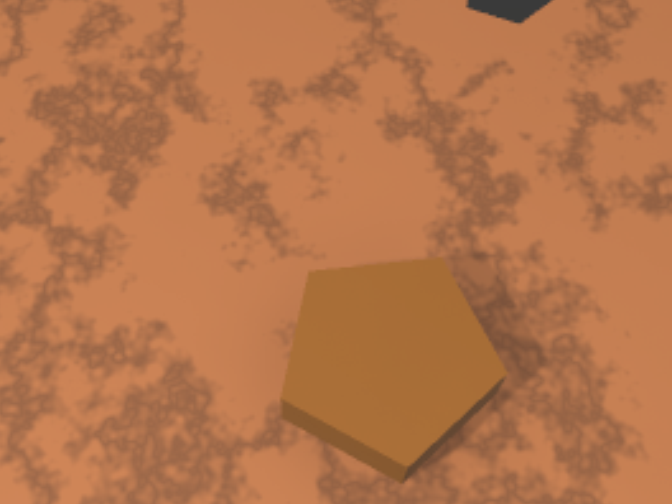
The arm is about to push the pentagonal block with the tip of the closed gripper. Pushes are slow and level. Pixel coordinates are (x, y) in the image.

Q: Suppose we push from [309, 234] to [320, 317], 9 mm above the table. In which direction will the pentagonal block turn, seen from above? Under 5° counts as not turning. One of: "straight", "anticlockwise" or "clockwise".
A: anticlockwise
